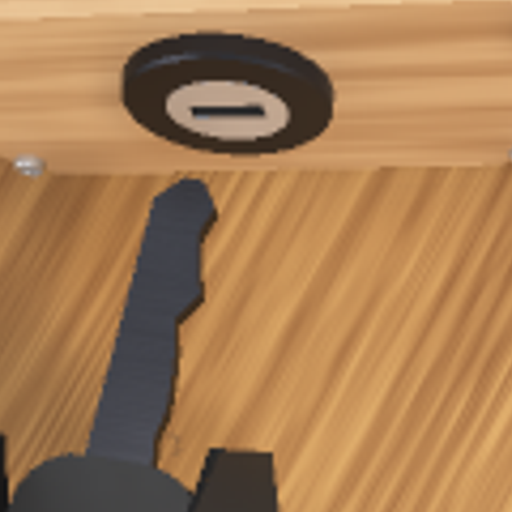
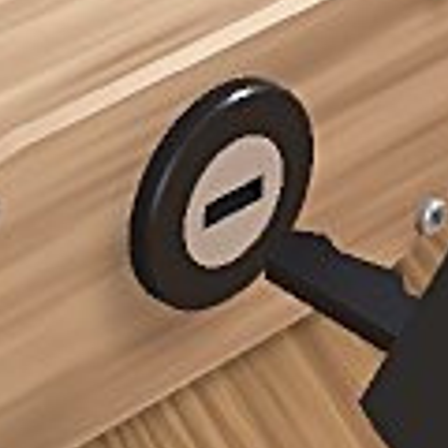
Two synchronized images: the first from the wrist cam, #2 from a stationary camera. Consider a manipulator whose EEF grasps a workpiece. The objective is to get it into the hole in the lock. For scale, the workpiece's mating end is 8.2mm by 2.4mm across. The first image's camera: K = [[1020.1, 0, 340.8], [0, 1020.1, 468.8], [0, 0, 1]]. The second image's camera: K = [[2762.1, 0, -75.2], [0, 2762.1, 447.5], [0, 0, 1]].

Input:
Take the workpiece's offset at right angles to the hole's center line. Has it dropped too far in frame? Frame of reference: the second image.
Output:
Yes
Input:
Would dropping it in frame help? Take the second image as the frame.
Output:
No
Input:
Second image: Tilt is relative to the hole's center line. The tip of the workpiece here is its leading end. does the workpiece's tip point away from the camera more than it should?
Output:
yes
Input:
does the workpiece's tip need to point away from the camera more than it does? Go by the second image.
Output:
no
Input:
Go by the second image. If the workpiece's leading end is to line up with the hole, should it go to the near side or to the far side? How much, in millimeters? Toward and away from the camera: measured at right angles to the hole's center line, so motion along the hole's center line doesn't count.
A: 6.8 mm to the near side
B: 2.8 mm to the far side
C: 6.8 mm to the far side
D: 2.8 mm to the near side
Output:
B
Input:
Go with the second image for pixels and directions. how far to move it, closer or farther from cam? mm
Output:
farther, 2.8 mm
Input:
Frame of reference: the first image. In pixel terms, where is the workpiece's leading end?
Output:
x=196, y=184
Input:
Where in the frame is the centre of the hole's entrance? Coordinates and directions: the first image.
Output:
x=228, y=111
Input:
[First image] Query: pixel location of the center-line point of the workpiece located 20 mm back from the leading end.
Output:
x=153, y=347
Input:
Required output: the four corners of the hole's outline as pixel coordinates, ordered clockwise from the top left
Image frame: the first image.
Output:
x=188, y=106, x=262, y=104, x=267, y=116, x=195, y=118
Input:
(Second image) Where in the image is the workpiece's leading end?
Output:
x=279, y=243
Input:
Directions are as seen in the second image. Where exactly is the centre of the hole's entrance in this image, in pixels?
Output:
x=233, y=201
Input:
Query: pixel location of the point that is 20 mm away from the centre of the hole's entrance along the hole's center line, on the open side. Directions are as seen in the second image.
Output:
x=386, y=281
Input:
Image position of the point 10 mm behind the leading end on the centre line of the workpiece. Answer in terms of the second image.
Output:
x=344, y=282
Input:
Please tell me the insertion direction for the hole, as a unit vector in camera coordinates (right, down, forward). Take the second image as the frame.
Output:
[-0.66, -0.44, 0.61]
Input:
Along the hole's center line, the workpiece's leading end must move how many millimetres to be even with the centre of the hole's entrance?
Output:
9.0 mm
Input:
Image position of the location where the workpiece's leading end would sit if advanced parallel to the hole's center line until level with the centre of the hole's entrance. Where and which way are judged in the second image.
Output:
x=212, y=207
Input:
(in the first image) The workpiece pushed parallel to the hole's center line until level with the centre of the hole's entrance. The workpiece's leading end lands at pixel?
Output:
x=200, y=109
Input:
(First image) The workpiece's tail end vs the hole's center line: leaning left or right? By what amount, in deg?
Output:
11° left
